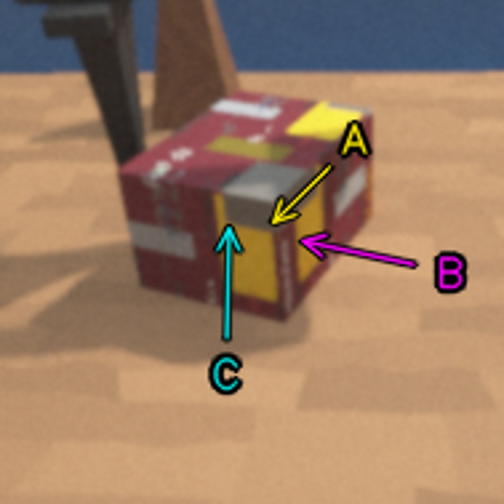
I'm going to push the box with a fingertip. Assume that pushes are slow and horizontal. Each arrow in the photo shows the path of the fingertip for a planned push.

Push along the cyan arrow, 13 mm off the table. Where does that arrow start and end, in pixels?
From (226, 338) to (229, 228)

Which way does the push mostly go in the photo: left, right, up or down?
up

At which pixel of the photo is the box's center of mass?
(259, 196)

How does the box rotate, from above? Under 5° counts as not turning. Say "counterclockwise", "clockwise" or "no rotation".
clockwise
